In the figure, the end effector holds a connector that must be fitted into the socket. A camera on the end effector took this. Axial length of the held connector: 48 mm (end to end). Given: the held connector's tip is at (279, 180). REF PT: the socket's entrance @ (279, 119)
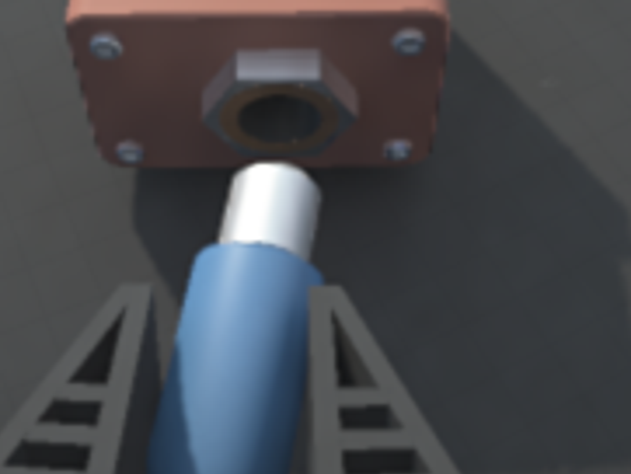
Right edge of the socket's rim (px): (321, 119)
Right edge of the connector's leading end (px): (309, 184)
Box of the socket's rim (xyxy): [236, 94, 321, 143]
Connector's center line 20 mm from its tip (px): (249, 319)
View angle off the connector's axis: 58°
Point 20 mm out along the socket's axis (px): (278, 247)
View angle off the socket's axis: 54°
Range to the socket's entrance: 14.6 cm
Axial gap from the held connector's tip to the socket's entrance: 11.9 mm
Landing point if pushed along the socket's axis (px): (279, 105)
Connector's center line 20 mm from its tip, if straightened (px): (278, 321)
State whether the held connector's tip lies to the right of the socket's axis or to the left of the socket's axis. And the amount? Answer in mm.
0.0 mm
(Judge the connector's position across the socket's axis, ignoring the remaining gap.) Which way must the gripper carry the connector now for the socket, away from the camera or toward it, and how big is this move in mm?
Away from the camera, 3.2 mm.
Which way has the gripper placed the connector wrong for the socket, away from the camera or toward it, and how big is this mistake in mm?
Toward the camera, 3.2 mm.
